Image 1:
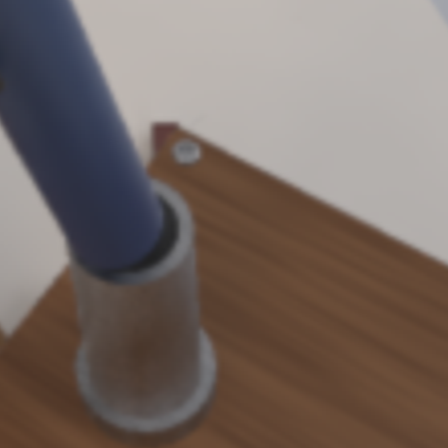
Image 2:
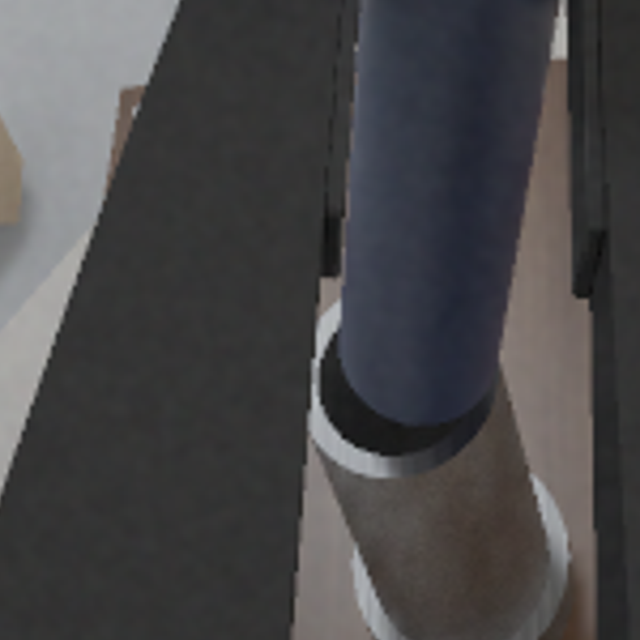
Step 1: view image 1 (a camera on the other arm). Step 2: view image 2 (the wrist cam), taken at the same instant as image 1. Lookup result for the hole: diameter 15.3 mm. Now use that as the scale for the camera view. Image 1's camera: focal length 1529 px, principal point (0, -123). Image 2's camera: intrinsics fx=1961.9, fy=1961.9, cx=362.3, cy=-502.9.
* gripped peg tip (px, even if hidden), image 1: (114, 222)
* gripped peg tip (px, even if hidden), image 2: (418, 348)
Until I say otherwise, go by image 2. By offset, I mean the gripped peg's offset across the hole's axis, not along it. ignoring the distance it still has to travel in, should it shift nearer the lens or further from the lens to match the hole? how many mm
further from the lens, 1.1 mm
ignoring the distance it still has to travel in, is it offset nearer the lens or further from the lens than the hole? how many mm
nearer the lens, 1.1 mm
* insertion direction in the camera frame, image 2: [0.18, 0.76, 0.62]
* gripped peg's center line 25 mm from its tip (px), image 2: (435, 203)
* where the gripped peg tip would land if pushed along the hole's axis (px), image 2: (426, 374)
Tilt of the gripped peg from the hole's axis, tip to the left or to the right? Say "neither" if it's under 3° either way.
left
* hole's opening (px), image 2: (397, 373)
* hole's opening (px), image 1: (128, 228)
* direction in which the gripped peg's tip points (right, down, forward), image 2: [-0.04, 0.76, 0.64]
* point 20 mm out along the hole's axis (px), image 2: (359, 262)
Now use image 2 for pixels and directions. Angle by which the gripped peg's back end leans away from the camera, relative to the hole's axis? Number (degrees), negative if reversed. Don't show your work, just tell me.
-5
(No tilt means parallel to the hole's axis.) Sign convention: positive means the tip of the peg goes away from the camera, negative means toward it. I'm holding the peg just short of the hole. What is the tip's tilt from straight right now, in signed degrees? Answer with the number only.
5
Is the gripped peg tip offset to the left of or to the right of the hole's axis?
right
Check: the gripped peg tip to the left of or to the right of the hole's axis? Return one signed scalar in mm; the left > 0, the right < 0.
-2.6
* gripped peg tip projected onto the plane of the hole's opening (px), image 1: (116, 241)
